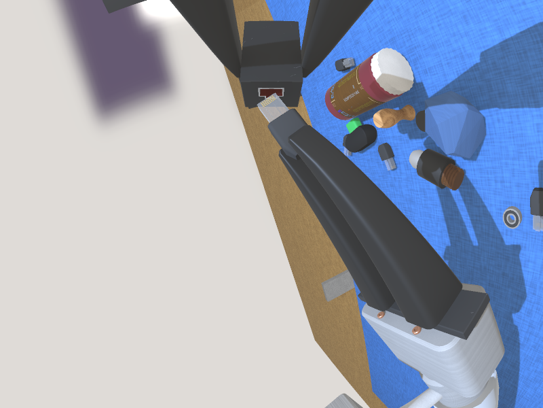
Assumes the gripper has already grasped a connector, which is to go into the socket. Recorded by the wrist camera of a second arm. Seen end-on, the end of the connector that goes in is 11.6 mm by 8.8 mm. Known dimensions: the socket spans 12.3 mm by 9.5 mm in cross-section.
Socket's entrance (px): (271, 92)
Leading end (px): (267, 101)
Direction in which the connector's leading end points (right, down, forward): [-0.52, -0.83, 0.22]
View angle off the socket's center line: 58 degrees
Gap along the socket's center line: 5.9 mm
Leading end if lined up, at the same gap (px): (271, 101)
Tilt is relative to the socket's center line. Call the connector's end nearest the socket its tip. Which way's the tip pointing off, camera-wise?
Away from the camera.
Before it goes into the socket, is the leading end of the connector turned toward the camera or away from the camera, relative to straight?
away
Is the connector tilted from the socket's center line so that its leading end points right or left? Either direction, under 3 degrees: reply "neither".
Left
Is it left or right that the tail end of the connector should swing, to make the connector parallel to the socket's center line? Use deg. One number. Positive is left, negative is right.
31
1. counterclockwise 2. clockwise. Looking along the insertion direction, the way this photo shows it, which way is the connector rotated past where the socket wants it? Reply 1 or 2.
1
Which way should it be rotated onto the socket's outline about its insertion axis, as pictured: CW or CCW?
CW
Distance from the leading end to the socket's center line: 2.0 mm
